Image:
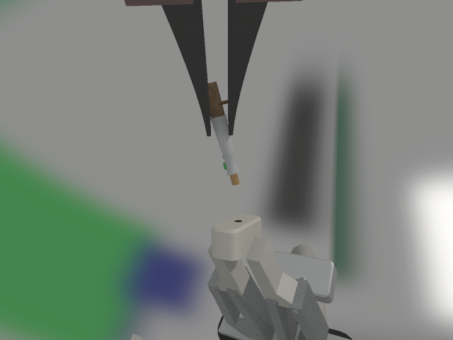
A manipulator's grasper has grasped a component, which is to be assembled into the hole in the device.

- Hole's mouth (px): (238, 221)
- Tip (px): (235, 184)
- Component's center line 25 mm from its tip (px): (224, 141)
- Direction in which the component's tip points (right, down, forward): [0.25, 0.94, 0.22]
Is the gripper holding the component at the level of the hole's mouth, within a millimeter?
No
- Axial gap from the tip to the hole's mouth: 20.5 mm
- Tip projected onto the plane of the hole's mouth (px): (236, 219)
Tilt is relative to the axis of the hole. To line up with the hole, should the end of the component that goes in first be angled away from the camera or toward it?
toward
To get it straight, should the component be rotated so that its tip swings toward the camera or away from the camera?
Toward the camera
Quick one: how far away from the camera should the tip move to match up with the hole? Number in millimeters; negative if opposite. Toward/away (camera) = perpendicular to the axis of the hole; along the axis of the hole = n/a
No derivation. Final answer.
-3.9
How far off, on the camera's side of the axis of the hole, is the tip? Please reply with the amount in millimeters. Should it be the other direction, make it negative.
-3.9
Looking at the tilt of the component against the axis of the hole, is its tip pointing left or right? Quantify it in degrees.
13° right
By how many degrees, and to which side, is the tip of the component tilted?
13° to the right
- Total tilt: 15°
